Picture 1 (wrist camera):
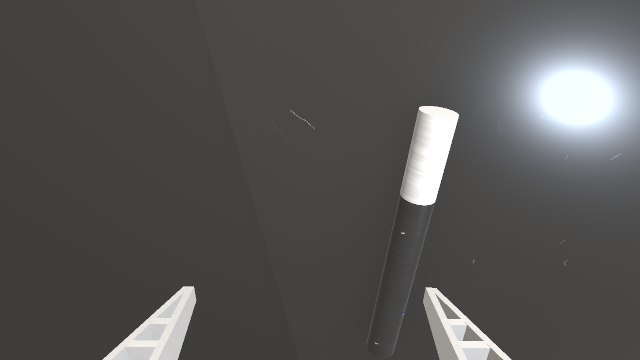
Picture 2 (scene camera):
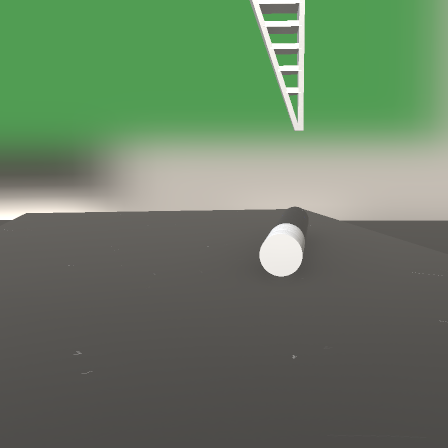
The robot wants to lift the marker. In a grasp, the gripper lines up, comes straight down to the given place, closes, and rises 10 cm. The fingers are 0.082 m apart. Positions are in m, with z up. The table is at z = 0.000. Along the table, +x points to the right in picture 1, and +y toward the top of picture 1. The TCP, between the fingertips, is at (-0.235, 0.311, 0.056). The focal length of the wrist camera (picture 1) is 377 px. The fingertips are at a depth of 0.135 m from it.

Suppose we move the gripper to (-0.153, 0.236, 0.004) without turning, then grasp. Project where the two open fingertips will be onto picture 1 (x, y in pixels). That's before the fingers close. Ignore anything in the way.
(383, 323) and (525, 323)

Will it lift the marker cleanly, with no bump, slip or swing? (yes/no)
no

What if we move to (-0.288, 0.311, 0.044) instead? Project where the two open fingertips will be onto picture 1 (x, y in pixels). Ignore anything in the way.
(64, 271) and (279, 272)

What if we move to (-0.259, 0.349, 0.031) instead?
(132, 164) and (354, 167)
